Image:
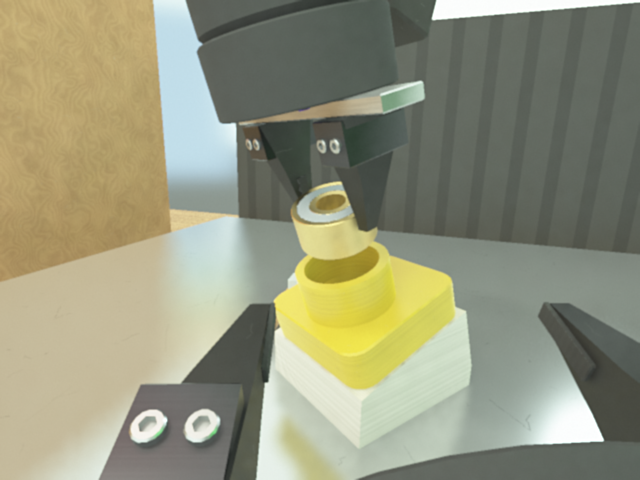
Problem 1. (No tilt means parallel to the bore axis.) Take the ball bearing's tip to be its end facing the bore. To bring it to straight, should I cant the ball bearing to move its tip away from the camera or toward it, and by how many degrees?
Tip toward the camera, 10.5°
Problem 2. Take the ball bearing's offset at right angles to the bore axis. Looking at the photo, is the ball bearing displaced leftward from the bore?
No
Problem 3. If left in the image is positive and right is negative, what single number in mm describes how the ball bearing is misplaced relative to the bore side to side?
-2.1 mm
